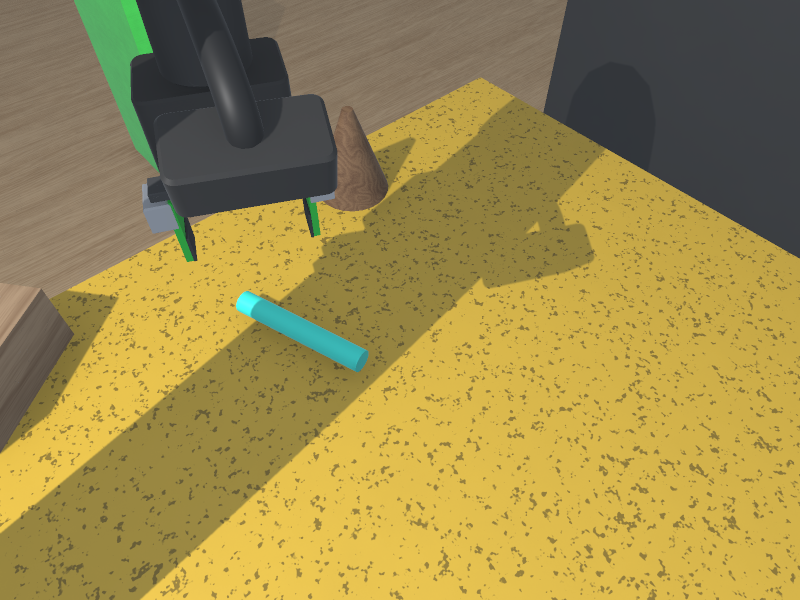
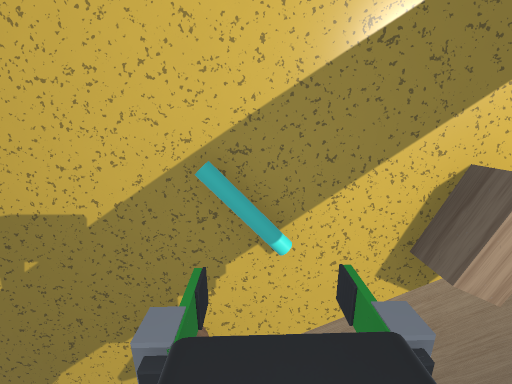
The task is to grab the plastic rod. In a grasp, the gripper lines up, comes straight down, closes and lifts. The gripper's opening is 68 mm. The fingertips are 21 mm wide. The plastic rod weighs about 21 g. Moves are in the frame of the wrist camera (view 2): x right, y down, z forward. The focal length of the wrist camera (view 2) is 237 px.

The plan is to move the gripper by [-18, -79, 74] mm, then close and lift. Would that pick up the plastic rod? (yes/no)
no

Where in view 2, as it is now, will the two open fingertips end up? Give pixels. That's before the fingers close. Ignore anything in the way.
[203, 155] and [285, 154]

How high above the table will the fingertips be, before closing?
9 mm

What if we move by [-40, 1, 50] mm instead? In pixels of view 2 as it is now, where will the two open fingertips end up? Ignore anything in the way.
[166, 259] and [259, 257]

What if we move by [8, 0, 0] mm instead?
[222, 284] and [352, 281]

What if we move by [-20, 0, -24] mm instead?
[147, 307] and [309, 303]

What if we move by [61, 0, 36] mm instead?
[308, 263] and [408, 261]

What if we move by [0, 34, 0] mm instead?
[207, 349] and [337, 345]

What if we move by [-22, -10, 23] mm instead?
[178, 253] and [288, 251]

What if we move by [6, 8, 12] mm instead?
[221, 290] and [340, 287]

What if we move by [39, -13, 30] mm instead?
[277, 247] and [381, 244]
